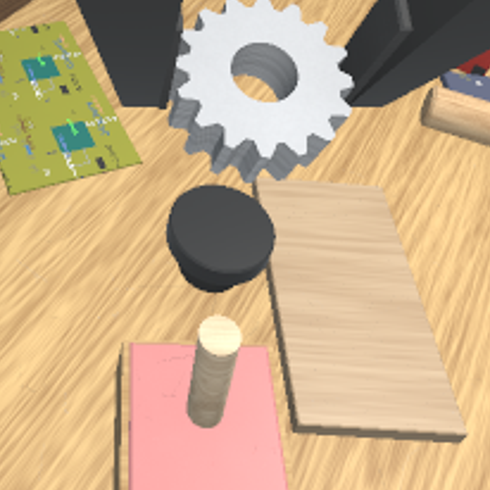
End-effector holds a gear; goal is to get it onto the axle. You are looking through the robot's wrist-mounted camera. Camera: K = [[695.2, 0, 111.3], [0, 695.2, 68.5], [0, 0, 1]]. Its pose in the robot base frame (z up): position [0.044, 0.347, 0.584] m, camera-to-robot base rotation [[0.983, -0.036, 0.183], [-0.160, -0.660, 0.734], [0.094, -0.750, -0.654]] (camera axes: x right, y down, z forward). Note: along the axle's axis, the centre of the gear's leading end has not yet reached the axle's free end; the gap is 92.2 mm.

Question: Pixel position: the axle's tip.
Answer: [219, 335]
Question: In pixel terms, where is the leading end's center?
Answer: [247, 102]
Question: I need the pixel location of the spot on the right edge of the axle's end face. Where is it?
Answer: [241, 340]
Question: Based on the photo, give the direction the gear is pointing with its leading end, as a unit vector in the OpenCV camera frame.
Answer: [-0.07, 0.47, 0.88]
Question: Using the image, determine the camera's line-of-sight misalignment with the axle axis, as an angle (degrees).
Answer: 29 degrees
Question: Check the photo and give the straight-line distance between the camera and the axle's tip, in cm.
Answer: 22.0 cm
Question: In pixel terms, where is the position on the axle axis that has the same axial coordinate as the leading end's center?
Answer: [265, 109]
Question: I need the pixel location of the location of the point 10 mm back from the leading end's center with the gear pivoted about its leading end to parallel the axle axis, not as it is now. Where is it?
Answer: [253, 66]
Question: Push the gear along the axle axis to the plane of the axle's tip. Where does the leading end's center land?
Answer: [207, 328]
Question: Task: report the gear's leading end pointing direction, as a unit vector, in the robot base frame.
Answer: [0.08, 0.34, -0.94]
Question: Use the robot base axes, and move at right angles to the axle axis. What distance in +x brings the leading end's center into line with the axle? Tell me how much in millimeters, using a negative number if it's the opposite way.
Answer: 3.1
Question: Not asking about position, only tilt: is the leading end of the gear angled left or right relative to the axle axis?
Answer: Left
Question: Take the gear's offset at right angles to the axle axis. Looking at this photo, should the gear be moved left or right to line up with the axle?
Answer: It should be moved right.
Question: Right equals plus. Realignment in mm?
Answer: 3.9 mm
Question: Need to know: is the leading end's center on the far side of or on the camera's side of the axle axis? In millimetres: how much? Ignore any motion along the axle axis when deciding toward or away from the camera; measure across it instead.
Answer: Far side, 0.9 mm
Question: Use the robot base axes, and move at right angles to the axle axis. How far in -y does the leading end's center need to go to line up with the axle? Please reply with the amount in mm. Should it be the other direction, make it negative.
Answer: 2.5
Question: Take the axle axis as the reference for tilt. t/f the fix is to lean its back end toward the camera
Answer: false
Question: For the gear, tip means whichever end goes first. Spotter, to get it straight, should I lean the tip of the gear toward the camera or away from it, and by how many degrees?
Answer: Toward the camera, 19°
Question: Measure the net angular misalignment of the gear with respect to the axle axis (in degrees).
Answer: 21 degrees
